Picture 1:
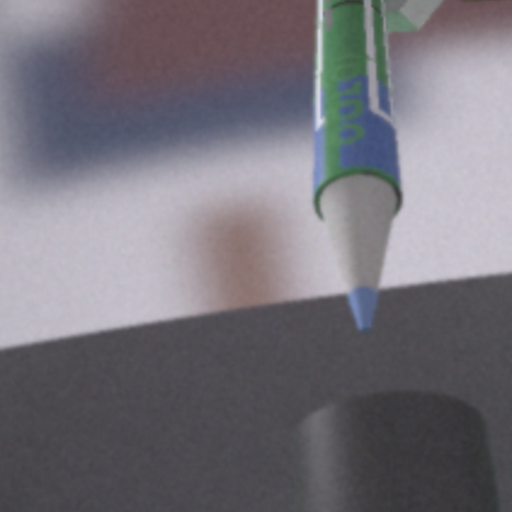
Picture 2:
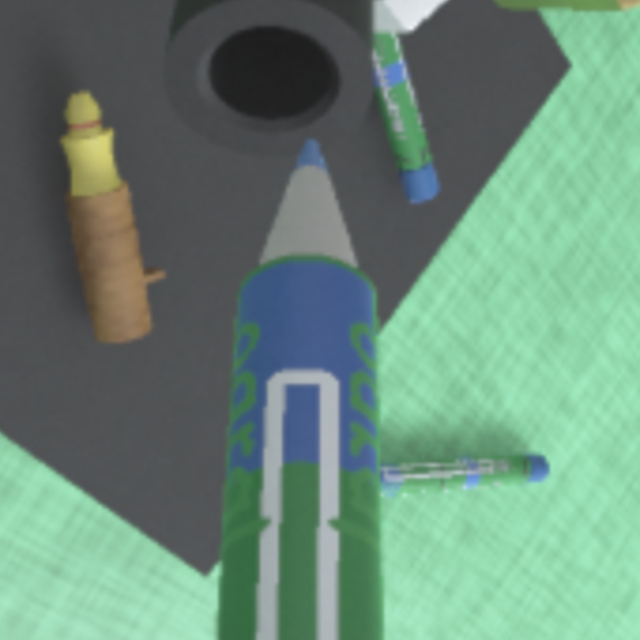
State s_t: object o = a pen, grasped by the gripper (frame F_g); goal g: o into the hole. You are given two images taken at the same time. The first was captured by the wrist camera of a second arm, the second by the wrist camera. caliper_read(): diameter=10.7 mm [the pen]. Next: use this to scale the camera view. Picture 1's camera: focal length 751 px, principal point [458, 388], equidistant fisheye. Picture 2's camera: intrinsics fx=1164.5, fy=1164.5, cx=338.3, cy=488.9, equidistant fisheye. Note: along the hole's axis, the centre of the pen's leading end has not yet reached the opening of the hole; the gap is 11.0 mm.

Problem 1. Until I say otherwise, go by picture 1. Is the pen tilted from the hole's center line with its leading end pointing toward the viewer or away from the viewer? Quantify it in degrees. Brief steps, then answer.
Leading end at [365, 330]
50 mm back along its center line: [352, 51]
If it were straight, that would be at [348, 58]
The difference has a component of 7.4 px toward the viewer
At about 5.43 px/mm, that's 7.4 / 5.43 = 1.4 mm
Its back end leans asin(1.4 / 50) = 2° that way, so its leading end points away from the viewer
So: 2° away
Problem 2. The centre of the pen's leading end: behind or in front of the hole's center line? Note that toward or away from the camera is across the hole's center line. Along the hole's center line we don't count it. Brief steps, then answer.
Picture 1: leading end at [365, 330], hole at [389, 441]
Picture 2: leading end at [311, 144], hole at [268, 80]
Let g be the gap along the axis, d the offset away from picture 1's camera, and s the offset to the right in picture 1
s ≈ -1.5 mm
In picture 1 it looks 11.8 mm out along the axis: 0.89 g - 0.45 d - 0.01 s = 11.8
In picture 2 it looks 5.3 mm out along the axis: 0.64 g + 0.56 d - 0.53 s = 5.3
Solving: g = 11.0 mm, d = -4.5 mm
So: in front
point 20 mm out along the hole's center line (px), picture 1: [375, 288]
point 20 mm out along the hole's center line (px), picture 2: [256, 231]
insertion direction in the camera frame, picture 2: [0.01, -0.86, 0.51]
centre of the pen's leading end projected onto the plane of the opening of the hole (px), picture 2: [314, 66]
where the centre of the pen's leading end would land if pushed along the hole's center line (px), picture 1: [372, 422]
